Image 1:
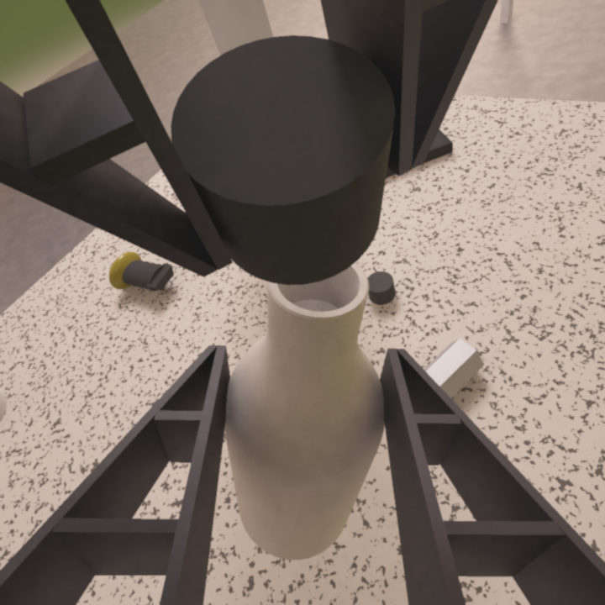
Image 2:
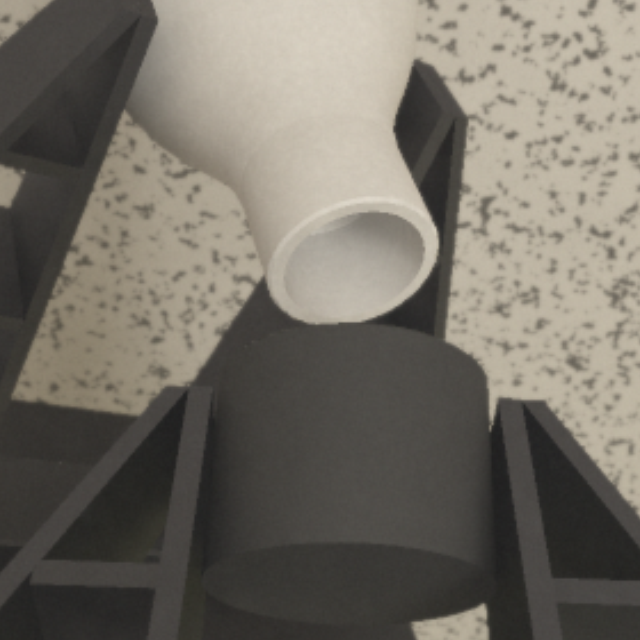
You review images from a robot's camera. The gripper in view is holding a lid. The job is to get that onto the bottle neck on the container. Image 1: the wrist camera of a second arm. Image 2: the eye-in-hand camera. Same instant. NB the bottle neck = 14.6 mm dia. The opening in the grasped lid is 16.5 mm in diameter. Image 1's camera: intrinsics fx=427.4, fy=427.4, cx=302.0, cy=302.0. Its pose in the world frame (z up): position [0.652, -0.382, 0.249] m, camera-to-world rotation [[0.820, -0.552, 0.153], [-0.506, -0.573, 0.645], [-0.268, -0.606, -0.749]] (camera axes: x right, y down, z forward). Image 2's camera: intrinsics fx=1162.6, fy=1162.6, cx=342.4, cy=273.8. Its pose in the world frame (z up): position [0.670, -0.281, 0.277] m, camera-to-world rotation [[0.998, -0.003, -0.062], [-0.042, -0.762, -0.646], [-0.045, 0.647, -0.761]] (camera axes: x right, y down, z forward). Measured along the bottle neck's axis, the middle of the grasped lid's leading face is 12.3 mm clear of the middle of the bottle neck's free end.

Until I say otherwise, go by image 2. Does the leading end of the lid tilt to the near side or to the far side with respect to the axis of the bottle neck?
near side
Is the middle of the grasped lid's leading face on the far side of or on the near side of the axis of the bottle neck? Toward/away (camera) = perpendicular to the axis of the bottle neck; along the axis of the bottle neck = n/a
near side
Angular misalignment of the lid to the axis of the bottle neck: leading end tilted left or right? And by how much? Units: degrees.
right, 19°
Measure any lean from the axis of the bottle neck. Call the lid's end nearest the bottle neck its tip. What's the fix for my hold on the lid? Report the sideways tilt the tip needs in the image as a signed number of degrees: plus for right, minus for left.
-19°
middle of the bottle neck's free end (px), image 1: x=318, y=280
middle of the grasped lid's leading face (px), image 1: x=297, y=211
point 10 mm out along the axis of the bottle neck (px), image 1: x=324, y=223
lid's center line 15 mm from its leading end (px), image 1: x=280, y=111
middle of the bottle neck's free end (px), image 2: x=355, y=266
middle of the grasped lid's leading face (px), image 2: x=353, y=384
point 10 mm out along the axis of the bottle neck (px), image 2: x=390, y=358
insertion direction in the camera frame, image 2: [-0.26, -0.70, 0.67]
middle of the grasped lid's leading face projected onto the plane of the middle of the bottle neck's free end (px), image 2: x=311, y=267
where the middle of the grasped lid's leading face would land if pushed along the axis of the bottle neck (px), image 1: x=293, y=284
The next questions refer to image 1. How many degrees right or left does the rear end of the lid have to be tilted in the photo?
6° right.
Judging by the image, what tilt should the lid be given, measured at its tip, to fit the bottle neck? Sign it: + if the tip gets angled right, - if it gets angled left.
-6°
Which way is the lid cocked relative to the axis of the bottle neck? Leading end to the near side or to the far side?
far side
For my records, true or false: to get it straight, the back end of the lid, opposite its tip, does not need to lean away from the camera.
False
